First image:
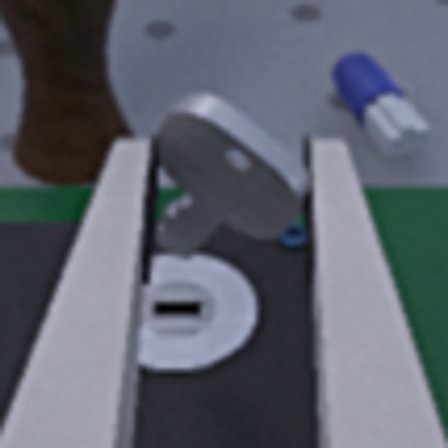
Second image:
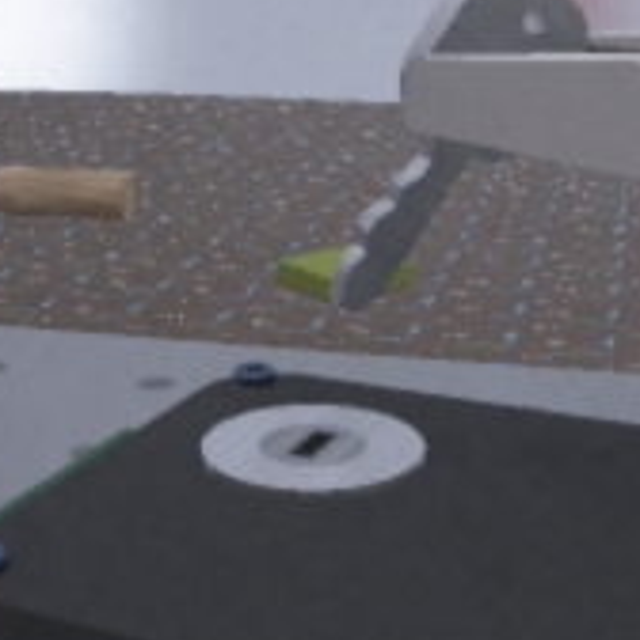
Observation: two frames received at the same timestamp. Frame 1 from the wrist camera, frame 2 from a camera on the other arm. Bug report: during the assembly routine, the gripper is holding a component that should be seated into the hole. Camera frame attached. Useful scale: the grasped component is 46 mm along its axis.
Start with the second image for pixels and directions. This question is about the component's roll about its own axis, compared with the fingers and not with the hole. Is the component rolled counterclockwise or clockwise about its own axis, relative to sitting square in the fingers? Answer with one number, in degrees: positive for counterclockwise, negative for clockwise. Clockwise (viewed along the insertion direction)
-34
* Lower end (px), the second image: (339,305)
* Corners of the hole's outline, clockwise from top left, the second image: (286,454), (315,431), (338,434), (310,458)
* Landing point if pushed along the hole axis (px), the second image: (338,450)

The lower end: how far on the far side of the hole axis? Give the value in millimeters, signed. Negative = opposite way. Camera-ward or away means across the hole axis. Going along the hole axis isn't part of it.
-2

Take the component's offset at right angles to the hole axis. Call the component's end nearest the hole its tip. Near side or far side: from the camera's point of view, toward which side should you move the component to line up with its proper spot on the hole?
Far side
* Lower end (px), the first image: (168,245)
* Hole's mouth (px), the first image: (177,308)
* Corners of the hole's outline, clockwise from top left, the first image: (153,302), (202,302), (201,315), (152,315)
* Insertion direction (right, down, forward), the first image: [0.00, 0.75, 0.66]

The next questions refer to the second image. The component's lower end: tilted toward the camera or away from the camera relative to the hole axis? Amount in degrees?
7° toward

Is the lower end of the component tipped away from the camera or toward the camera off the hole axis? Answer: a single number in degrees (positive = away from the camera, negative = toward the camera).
-7
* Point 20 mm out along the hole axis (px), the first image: (172,225)
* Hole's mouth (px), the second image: (313,444)
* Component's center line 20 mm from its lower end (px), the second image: (429,165)
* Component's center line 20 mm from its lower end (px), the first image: (201,204)

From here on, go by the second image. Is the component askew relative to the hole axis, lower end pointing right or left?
Left
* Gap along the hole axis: 19 mm

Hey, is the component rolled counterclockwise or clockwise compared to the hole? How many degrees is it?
29° clockwise

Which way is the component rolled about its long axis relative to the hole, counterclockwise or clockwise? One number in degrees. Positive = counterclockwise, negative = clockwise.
-29
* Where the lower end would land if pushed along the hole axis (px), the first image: (173,324)
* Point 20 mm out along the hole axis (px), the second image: (313,292)
